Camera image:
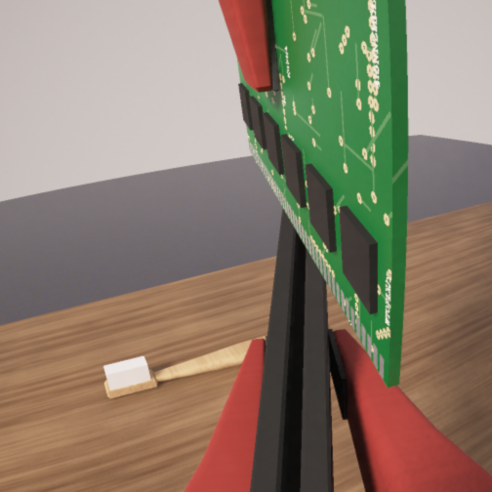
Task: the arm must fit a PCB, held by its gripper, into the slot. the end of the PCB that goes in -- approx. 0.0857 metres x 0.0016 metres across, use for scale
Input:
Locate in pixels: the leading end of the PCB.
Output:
(297, 226)
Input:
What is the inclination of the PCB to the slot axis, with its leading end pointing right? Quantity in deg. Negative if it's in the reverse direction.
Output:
1
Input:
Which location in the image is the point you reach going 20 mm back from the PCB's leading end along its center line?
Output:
(287, 126)
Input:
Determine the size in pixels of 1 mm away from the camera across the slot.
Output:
3.2
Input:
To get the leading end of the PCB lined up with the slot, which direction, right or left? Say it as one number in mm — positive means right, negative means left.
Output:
-1.1
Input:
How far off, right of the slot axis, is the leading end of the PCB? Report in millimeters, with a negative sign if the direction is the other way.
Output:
1.1
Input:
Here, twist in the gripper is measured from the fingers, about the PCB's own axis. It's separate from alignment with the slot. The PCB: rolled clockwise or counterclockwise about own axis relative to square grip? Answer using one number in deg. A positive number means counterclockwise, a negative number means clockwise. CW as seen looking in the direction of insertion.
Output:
-1
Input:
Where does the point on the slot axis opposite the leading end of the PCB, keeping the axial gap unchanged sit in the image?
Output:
(294, 256)
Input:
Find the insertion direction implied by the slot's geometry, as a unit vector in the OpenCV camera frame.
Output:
[0.08, 0.87, 0.49]
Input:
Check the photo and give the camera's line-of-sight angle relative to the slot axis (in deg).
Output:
55
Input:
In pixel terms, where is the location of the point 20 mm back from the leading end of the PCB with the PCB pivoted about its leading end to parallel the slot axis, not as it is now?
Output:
(288, 124)
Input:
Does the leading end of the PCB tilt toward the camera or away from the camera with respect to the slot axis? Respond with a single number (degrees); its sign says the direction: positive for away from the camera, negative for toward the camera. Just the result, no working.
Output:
4
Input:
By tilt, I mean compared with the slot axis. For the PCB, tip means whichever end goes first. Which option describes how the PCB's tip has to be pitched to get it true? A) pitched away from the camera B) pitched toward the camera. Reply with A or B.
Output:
B
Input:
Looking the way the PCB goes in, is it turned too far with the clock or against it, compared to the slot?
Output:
Against it
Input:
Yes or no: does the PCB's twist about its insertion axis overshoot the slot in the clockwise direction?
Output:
No
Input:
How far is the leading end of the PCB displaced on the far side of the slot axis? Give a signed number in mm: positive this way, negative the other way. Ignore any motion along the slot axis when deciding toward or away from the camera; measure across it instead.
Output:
11.2
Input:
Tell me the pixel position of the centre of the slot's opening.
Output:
(298, 292)
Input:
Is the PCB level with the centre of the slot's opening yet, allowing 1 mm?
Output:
no
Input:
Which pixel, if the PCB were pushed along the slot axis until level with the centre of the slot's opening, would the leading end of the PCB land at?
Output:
(300, 260)
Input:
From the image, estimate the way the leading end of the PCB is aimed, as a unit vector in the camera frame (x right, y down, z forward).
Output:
[0.09, 0.84, 0.54]
